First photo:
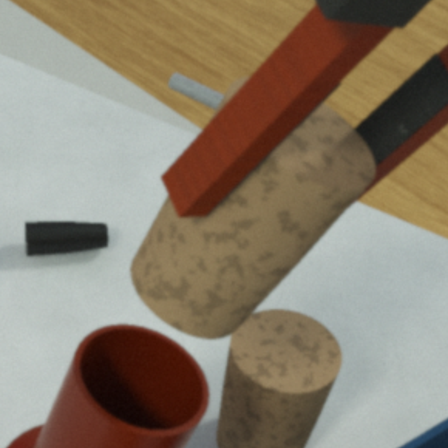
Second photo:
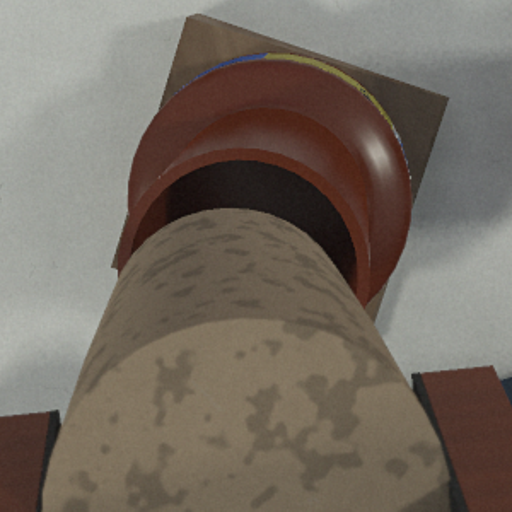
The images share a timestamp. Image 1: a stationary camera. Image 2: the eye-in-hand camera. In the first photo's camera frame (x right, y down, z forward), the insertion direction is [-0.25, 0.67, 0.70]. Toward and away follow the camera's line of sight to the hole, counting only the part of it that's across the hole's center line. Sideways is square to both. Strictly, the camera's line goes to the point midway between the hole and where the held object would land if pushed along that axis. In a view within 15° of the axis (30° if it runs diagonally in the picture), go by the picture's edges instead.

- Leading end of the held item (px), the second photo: [229, 326]
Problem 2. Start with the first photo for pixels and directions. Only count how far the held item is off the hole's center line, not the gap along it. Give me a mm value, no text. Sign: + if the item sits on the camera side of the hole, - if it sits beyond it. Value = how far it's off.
-1.4
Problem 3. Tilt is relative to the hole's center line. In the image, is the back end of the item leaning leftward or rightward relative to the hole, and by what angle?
Rightward, 7°
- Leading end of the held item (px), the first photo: [186, 290]
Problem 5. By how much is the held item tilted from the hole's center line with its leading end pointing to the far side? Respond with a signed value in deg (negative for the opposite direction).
-4
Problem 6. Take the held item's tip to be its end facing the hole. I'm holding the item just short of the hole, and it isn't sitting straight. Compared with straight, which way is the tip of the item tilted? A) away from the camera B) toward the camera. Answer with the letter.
B
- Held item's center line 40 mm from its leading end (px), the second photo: [244, 482]
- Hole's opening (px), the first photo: [142, 377]
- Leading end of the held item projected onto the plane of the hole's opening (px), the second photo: [250, 266]
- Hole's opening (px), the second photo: [242, 273]
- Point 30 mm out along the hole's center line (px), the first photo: [186, 291]
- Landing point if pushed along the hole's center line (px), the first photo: [144, 373]
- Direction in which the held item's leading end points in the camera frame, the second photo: [-0.04, -0.15, 0.99]
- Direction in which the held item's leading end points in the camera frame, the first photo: [-0.38, 0.64, 0.67]
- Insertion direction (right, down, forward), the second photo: [0.09, -0.11, 0.99]
